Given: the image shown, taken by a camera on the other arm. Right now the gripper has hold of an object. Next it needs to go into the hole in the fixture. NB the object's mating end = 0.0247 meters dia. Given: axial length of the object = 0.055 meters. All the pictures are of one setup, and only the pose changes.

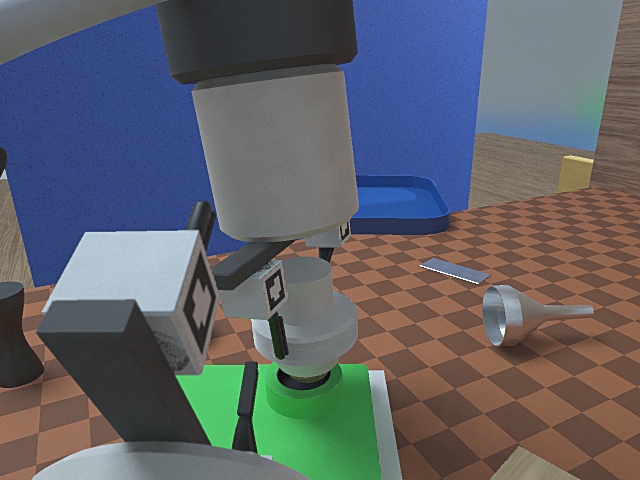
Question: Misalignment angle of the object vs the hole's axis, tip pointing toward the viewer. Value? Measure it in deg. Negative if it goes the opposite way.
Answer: -2
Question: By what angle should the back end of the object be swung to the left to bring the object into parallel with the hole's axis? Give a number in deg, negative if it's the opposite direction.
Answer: -2
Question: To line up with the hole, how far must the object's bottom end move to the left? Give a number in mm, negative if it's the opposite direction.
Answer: 2.6
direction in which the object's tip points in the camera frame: [0.05, 0.92, 0.39]

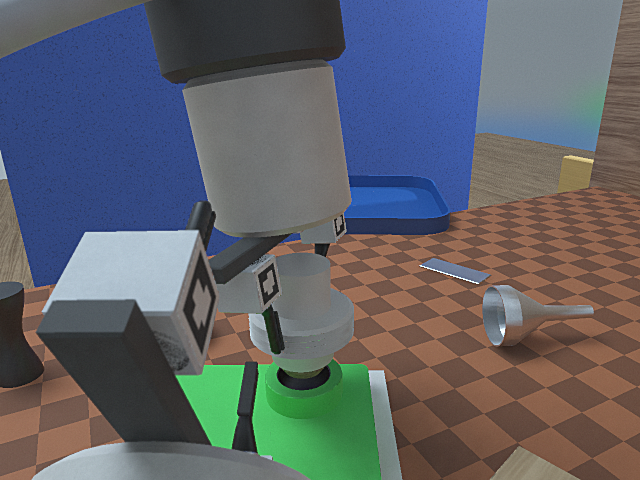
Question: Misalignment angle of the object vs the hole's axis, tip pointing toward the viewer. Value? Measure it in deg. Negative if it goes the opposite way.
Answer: 0
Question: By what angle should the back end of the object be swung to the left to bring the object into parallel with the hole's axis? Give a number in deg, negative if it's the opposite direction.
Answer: 0
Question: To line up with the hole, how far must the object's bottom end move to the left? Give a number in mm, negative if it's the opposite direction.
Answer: 0.0
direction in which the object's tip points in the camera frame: [0.01, 0.93, 0.36]

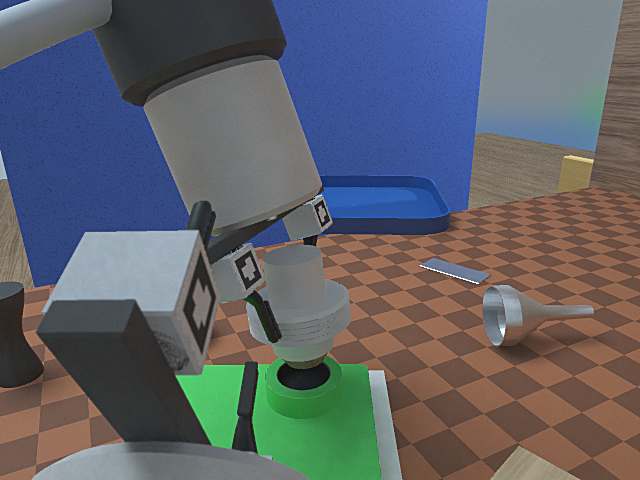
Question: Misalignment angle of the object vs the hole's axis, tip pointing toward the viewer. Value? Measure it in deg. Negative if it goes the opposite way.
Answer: 3
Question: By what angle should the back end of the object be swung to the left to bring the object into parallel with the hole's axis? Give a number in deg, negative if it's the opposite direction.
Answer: -5
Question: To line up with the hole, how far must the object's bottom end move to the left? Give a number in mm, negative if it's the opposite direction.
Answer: 1.1
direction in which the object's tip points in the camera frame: [0.10, 0.94, 0.31]

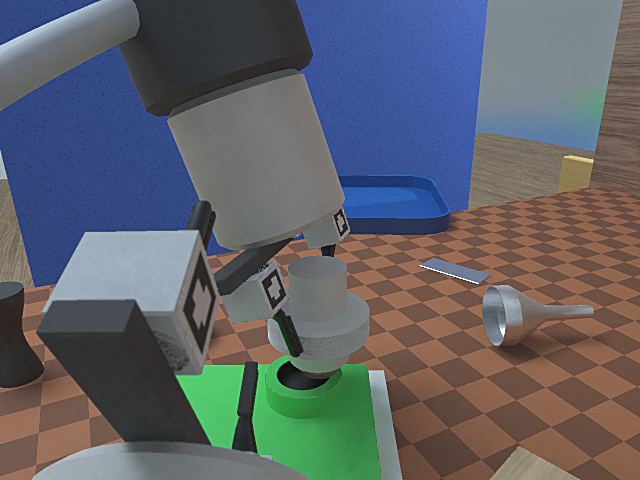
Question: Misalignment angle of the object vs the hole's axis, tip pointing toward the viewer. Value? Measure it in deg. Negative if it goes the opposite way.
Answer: 0
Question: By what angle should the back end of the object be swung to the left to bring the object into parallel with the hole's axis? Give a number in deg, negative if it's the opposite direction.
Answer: 0
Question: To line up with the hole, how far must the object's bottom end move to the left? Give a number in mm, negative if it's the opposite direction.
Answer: 7.9
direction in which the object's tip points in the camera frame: [0.01, 0.93, 0.36]

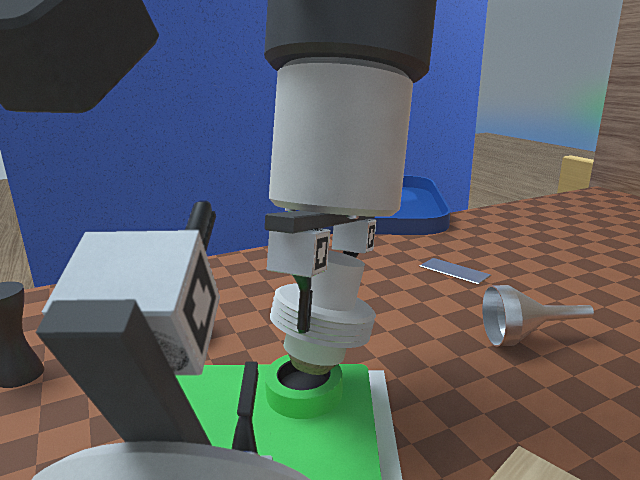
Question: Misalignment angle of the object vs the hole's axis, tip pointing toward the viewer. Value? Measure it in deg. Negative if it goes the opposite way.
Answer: 10
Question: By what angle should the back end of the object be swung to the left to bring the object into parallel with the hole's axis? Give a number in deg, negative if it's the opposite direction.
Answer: 14
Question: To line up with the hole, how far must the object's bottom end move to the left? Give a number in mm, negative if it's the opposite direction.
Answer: 3.4
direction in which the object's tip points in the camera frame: [-0.23, 0.96, 0.18]
